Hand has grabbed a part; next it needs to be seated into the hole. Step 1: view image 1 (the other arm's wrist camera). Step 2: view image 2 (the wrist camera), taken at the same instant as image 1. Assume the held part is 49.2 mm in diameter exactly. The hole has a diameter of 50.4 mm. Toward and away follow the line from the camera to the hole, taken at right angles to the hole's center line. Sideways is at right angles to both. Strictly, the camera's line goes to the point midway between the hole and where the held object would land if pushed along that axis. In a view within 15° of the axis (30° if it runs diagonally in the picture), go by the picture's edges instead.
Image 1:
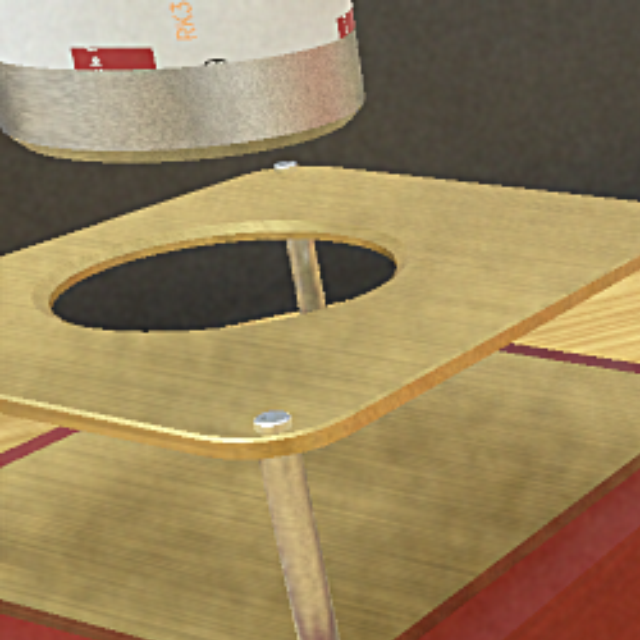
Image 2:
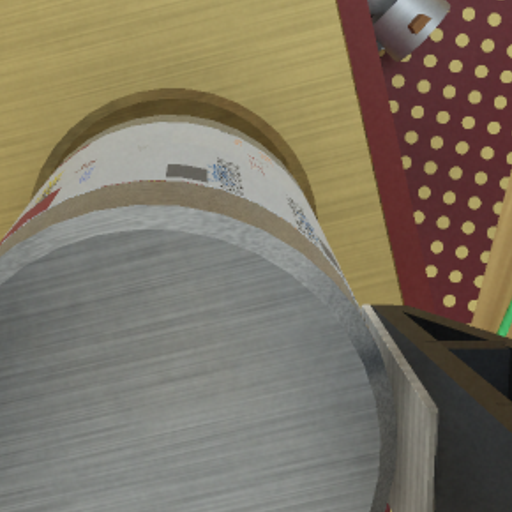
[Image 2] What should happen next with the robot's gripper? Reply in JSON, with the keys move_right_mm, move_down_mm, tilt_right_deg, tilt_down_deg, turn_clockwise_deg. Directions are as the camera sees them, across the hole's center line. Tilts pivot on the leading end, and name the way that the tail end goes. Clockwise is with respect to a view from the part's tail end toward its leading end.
{"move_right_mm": 0.0, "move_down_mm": 0.4, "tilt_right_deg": 1, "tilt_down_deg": 0, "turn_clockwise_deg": 0}

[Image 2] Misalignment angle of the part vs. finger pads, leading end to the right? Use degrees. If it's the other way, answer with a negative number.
2
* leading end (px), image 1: [191, 122]
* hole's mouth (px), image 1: [226, 270]
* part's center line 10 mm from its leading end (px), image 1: [176, 49]
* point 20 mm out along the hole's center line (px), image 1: [197, 135]
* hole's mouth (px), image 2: [172, 233]
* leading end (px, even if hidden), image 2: [171, 259]
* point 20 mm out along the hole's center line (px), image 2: [171, 258]
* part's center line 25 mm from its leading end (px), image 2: [167, 299]
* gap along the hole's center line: 21.9 mm
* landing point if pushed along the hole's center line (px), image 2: [172, 231]
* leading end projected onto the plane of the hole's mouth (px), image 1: [223, 271]
